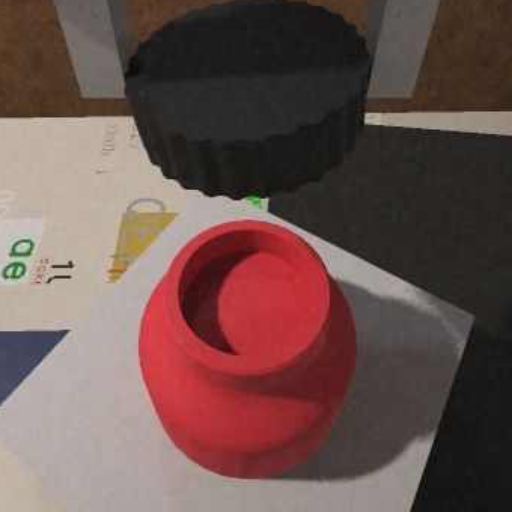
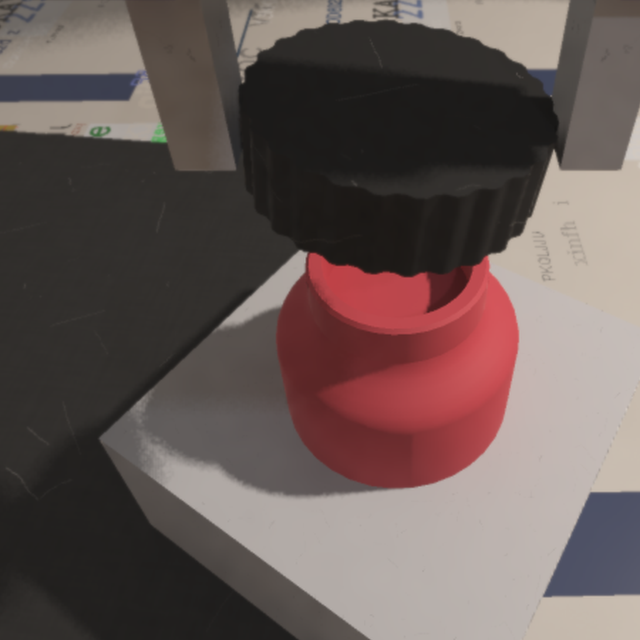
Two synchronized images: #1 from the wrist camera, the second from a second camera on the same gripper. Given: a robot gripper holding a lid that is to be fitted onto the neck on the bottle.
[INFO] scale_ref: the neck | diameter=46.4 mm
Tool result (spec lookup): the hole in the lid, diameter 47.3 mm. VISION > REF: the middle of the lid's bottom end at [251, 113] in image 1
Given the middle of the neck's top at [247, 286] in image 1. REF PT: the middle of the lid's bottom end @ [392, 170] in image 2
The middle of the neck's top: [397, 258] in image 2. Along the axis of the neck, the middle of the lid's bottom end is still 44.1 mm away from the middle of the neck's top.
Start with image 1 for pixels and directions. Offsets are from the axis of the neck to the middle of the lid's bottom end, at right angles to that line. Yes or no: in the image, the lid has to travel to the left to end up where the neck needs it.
Yes
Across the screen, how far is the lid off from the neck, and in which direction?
1 mm to the right
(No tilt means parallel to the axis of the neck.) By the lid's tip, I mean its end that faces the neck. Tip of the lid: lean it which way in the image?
Left
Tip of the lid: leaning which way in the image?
Right
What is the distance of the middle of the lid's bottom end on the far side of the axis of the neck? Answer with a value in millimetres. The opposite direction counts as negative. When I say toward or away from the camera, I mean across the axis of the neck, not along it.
21
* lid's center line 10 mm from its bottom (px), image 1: [247, 80]
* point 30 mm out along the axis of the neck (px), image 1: [247, 219]
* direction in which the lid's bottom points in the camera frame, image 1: [0.11, 0.71, 0.70]
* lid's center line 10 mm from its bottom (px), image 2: [398, 124]
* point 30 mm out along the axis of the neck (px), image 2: [397, 163]
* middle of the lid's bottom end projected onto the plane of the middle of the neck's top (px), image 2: [393, 323]
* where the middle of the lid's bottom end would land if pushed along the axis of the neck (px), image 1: [250, 224]
